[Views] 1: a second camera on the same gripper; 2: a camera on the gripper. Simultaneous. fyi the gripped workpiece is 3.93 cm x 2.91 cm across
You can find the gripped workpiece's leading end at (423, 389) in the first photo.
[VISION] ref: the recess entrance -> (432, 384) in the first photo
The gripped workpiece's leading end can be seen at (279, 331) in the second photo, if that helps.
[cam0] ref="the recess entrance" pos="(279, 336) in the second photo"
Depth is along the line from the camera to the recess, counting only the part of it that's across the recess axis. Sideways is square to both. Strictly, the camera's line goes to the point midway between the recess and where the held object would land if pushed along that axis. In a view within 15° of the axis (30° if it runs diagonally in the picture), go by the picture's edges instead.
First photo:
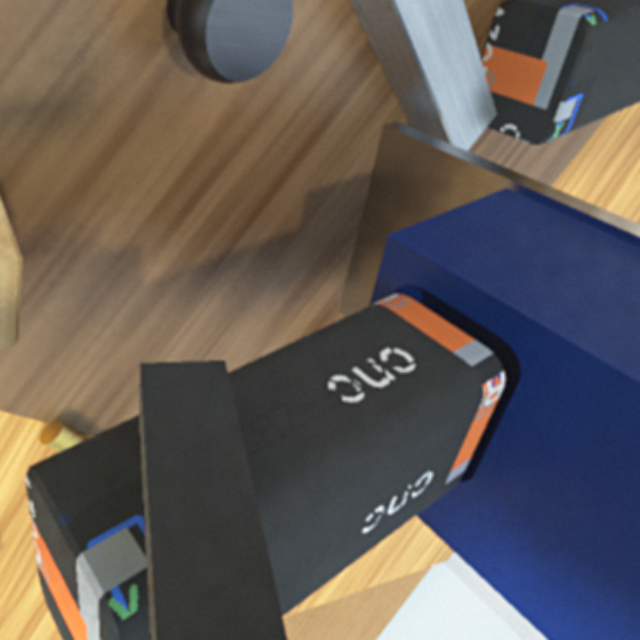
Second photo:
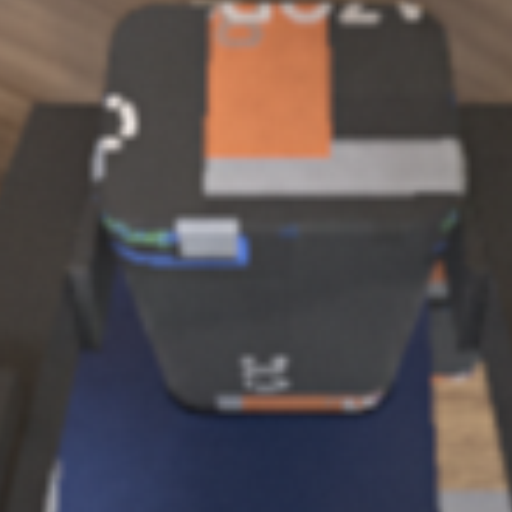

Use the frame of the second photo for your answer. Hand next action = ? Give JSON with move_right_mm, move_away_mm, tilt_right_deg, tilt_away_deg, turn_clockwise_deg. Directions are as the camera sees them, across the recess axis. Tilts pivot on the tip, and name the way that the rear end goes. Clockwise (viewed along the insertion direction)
{"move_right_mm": 0.0, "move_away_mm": 0.1, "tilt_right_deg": 0, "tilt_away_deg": 0, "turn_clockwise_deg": 0}

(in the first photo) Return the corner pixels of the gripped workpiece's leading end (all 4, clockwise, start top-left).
(394, 288), (510, 364), (452, 489), (358, 409)

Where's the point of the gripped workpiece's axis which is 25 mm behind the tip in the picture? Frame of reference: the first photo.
(344, 438)

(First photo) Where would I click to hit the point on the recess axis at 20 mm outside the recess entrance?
(371, 421)

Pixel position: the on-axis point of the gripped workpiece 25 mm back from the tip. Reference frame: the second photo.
(279, 287)

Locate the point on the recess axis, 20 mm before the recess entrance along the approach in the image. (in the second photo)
(279, 302)

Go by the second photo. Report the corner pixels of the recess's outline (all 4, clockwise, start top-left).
(170, 258), (388, 257), (395, 414), (162, 414)

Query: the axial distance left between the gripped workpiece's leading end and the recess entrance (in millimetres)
3.2

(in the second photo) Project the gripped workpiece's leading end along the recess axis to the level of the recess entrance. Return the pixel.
(279, 336)

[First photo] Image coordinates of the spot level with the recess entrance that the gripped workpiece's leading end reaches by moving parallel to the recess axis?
(432, 384)
